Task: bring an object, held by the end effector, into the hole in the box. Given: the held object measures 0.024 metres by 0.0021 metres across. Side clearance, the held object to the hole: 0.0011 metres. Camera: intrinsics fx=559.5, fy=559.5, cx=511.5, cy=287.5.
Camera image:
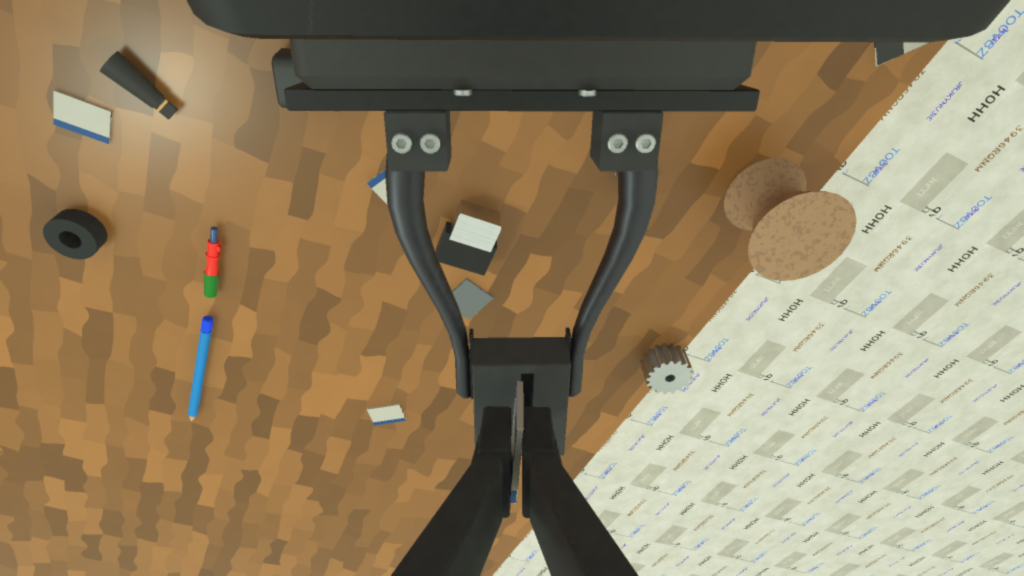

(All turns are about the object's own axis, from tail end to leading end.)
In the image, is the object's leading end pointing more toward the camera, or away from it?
away
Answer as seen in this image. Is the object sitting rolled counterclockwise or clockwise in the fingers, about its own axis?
clockwise
